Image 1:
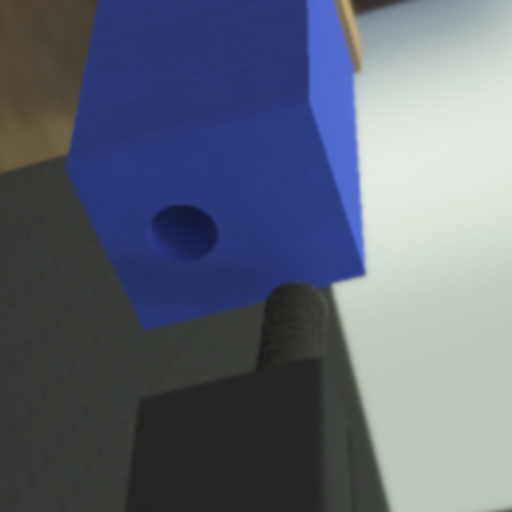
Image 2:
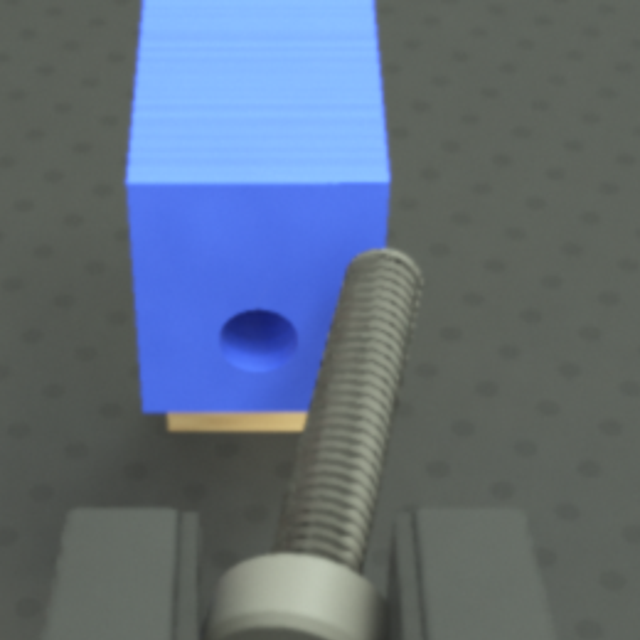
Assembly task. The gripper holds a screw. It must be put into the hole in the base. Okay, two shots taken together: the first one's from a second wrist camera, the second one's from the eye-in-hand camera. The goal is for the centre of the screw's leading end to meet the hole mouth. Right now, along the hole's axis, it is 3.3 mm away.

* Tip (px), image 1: (296, 308)
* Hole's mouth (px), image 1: (183, 233)
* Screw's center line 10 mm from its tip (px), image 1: (292, 348)
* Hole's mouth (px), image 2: (258, 341)
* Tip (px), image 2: (383, 279)
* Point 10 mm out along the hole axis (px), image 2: (258, 404)
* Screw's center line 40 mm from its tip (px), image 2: (314, 570)
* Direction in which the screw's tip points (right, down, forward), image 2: [0.19, -0.72, 0.66]
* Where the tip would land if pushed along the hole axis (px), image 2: (381, 259)
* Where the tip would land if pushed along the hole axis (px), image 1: (296, 291)
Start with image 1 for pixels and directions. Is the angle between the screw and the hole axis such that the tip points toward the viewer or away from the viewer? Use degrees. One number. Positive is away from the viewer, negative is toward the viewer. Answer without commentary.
+10
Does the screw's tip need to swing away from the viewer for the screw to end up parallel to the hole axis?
No
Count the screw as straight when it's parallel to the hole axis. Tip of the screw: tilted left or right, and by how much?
Right by 4°
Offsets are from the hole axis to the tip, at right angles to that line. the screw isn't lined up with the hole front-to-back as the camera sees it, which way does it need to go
forward, toward the camera
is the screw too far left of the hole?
no
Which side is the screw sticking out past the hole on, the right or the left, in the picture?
right
